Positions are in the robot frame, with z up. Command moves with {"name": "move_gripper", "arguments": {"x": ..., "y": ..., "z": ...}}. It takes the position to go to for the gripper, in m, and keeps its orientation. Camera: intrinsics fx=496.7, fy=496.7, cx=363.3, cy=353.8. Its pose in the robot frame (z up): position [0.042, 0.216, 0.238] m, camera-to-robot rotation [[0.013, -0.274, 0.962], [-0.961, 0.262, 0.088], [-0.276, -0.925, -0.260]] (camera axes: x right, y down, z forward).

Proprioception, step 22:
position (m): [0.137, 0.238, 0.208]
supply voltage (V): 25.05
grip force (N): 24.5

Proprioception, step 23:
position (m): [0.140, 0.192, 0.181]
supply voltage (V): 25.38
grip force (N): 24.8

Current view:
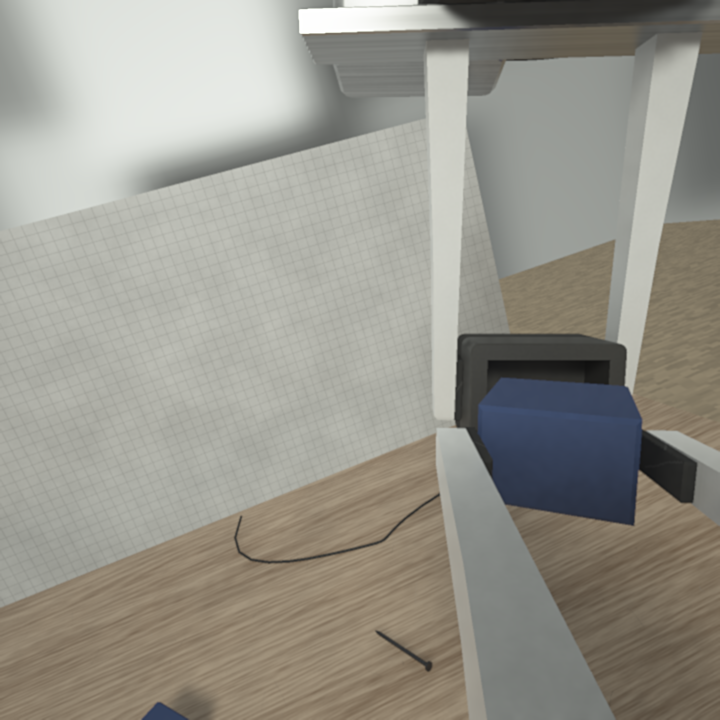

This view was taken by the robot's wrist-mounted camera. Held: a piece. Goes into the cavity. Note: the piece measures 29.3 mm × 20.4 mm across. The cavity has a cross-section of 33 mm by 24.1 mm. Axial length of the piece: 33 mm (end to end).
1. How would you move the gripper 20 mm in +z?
{"name": "move_gripper", "arguments": {"x": 0.140, "y": 0.192, "z": 0.201}}

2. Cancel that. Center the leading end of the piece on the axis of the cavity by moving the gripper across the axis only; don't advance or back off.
{"name": "move_gripper", "arguments": {"x": 0.140, "y": 0.191, "z": 0.183}}
